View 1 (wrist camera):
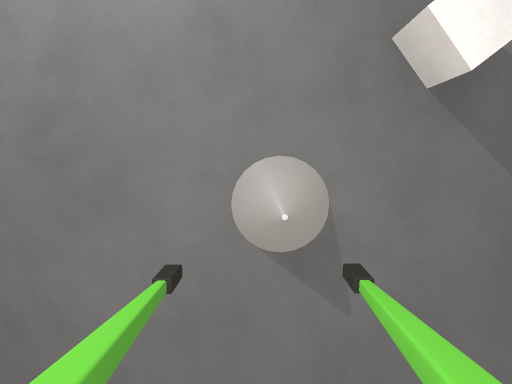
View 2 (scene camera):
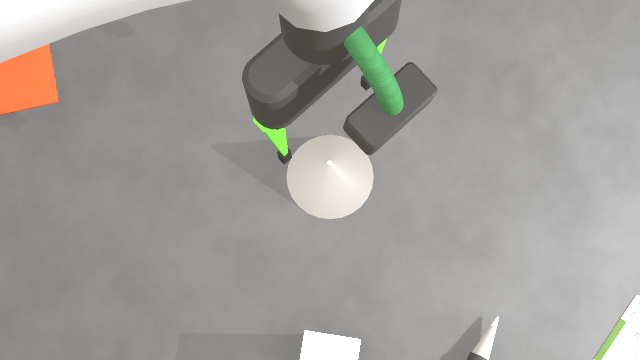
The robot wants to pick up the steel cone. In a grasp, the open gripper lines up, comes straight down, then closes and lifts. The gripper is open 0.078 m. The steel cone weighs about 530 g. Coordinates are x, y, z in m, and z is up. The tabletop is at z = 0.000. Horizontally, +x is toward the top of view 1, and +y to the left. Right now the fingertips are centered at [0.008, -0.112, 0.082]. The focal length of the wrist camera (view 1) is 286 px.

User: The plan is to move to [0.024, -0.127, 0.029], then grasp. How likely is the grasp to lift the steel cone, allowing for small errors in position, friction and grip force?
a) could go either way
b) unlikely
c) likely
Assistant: b
